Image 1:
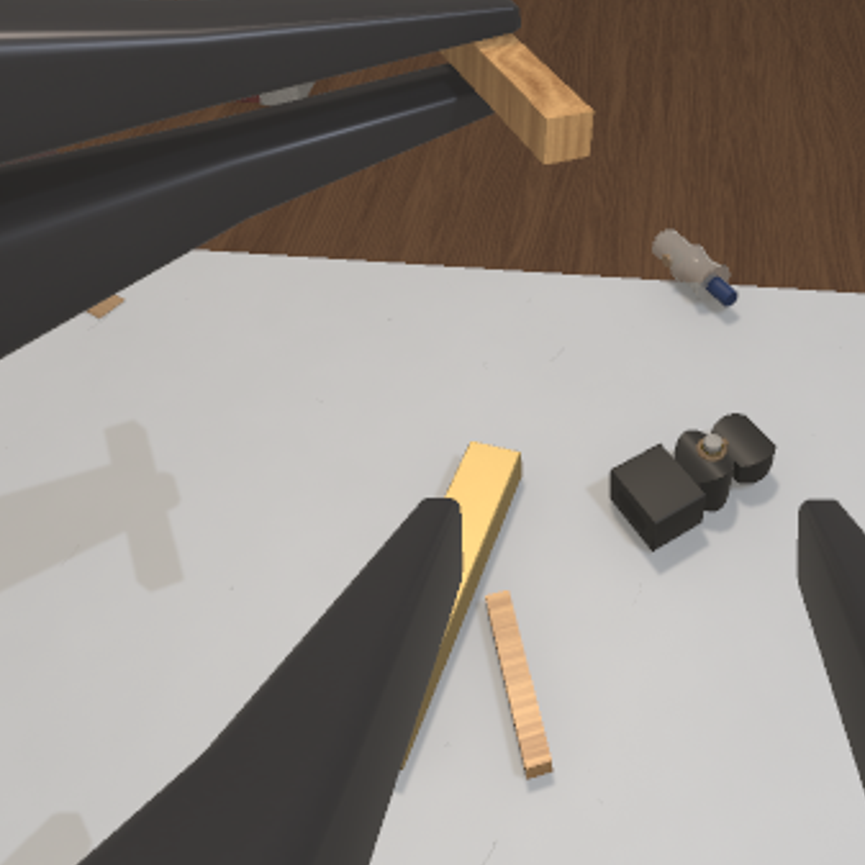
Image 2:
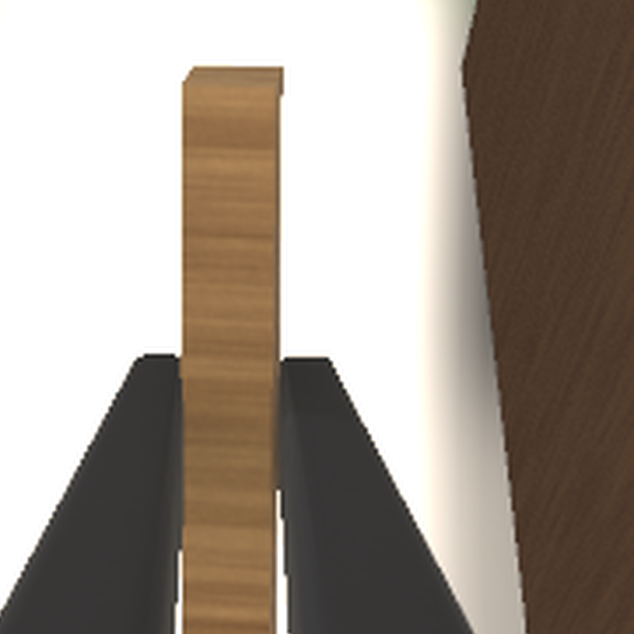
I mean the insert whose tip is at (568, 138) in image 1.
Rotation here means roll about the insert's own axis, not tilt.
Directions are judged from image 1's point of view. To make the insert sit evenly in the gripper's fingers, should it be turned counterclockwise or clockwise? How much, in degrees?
Counterclockwise, 6°
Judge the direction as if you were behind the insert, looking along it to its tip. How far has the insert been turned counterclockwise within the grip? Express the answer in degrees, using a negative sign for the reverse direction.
6
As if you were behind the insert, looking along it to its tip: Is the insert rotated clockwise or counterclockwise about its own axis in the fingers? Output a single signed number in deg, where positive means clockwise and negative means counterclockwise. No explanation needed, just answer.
-6
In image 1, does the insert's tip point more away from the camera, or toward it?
Toward
